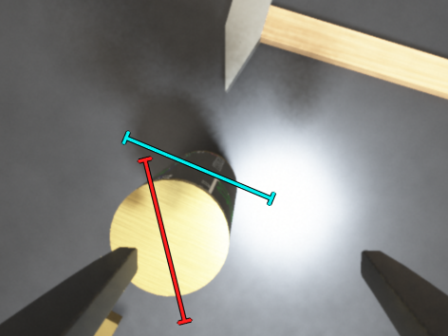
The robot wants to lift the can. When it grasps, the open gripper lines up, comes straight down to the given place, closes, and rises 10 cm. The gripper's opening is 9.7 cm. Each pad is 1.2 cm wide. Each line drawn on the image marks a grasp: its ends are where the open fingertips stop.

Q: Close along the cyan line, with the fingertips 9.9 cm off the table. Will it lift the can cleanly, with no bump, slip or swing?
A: No.
